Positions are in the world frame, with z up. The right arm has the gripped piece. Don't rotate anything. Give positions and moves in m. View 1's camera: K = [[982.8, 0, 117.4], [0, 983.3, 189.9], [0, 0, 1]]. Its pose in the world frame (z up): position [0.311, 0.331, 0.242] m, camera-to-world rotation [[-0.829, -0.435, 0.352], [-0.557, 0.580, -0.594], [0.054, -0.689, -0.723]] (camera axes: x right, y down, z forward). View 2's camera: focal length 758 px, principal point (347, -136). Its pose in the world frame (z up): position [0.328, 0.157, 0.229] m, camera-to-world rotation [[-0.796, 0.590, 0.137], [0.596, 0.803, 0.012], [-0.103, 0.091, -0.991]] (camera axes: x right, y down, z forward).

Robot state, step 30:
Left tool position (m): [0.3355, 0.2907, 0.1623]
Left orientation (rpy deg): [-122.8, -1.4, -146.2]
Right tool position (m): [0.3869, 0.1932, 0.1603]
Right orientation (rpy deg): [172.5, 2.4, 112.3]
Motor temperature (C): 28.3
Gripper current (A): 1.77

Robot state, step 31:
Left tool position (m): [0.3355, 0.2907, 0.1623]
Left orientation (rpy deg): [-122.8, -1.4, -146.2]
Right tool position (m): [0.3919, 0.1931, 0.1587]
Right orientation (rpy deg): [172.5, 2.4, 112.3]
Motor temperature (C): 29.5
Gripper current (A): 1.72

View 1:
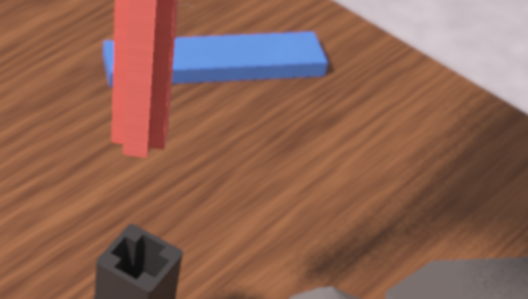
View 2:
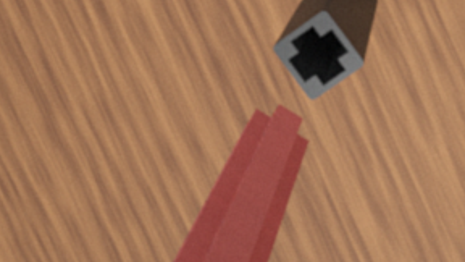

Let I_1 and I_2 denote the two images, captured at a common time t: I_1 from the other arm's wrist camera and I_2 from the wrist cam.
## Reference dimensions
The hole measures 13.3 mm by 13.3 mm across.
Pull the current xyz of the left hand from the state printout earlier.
[0.3355, 0.2907, 0.1623]
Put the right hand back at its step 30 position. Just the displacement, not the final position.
[-0.0050, 0.0001, 0.0016]
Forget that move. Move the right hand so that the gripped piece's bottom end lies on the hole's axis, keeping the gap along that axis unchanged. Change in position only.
[-0.0032, -0.0001, 0.0000]
